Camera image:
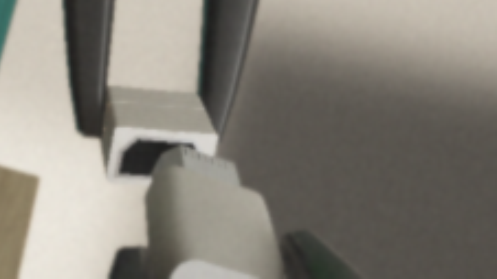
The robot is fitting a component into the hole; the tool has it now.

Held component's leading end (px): (198, 170)
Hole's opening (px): (161, 159)
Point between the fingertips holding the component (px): (214, 256)
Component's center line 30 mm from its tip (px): (214, 255)
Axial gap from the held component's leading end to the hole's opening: 14 mm
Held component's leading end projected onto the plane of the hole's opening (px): (186, 140)
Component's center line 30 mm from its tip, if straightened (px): (230, 252)
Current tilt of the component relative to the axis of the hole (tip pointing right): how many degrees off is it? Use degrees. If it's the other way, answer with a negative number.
5
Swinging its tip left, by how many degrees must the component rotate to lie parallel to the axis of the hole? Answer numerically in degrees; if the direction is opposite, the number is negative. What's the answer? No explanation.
5
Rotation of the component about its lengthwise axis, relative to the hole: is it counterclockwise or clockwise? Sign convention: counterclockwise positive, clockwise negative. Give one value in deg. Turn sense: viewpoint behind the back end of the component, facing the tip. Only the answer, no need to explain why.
-15
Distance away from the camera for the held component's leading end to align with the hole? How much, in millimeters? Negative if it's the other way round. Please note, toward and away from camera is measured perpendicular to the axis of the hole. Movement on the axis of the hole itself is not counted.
2
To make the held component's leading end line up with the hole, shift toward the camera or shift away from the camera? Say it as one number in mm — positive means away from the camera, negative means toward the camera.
2
